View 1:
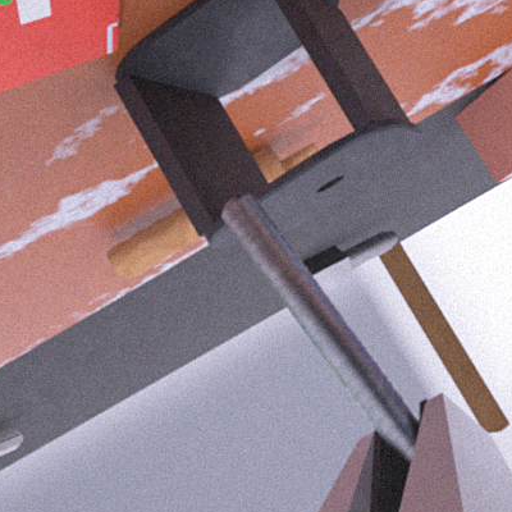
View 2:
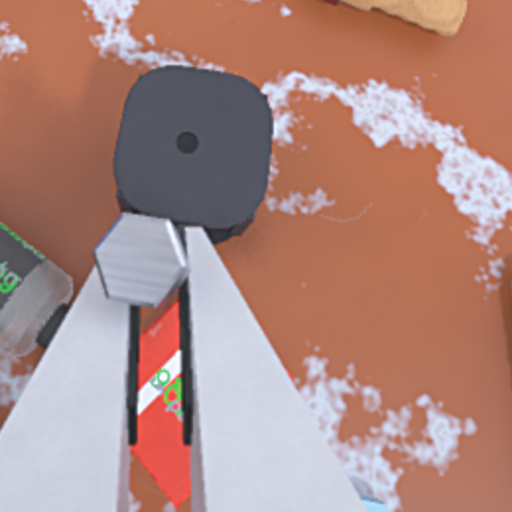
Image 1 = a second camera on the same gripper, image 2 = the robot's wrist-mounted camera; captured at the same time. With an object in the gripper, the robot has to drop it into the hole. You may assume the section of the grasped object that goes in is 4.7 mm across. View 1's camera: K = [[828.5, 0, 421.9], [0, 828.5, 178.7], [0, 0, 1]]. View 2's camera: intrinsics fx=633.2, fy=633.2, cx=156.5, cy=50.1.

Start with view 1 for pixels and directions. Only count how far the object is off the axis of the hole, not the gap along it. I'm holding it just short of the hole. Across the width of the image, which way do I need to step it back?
To the right.
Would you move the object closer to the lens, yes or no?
No
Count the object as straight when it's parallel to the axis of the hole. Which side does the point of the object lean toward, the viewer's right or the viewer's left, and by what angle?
The viewer's left, 6°
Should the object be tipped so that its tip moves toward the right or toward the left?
Its tip should move toward the right.
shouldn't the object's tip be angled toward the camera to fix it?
yes
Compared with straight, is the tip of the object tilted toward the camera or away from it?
The tip is tilted 5° away from the camera.
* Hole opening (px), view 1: (330, 184)
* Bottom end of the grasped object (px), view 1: (234, 202)
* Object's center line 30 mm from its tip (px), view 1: (379, 400)
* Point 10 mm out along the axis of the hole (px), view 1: (363, 238)
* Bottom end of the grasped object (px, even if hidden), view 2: (183, 280)
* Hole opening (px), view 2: (187, 142)
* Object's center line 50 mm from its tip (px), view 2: (147, 263)
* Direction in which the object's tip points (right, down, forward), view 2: [0.13, 0.38, 0.92]
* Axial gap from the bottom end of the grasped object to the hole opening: 0.7 mm
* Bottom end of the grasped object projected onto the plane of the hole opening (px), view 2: (183, 280)
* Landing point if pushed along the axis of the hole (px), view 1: (231, 197)
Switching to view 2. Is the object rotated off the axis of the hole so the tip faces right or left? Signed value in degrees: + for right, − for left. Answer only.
8
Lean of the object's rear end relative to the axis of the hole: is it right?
No
